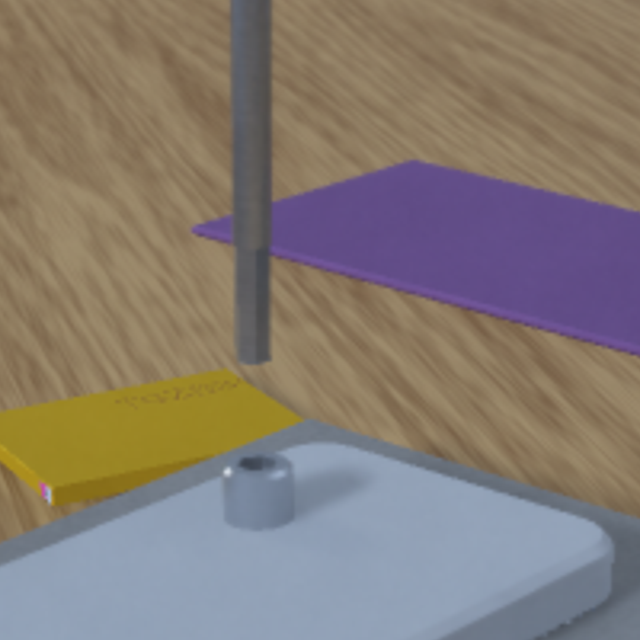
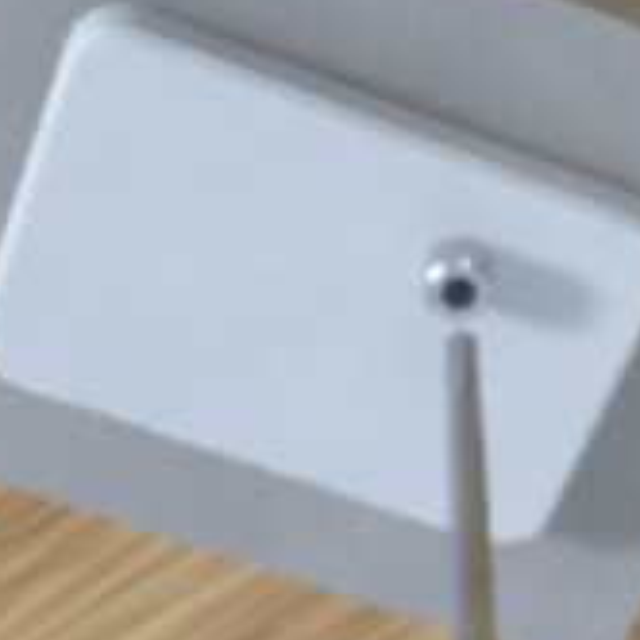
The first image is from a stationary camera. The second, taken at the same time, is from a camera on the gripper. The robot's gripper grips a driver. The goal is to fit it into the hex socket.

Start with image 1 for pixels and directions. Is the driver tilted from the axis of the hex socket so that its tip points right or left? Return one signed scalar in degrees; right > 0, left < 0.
-2
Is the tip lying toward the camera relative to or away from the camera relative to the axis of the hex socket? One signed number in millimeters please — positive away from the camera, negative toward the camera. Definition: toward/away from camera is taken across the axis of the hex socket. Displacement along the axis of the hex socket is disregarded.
0.1
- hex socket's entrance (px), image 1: (257, 463)
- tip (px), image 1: (252, 359)
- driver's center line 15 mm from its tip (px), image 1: (251, 182)
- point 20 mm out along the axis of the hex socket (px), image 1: (248, 234)
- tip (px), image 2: (461, 344)
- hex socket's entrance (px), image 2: (459, 293)
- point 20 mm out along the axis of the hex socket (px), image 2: (462, 408)
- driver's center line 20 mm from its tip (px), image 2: (467, 472)
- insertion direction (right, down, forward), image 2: [-0.04, -0.65, 0.76]
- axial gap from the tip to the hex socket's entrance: 9.3 mm
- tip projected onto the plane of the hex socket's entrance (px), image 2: (459, 292)
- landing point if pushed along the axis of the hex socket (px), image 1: (256, 463)
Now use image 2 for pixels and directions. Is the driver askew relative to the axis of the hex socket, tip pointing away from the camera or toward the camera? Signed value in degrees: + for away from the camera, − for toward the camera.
-2
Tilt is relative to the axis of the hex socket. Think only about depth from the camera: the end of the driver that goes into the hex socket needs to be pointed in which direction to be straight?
Away from the camera
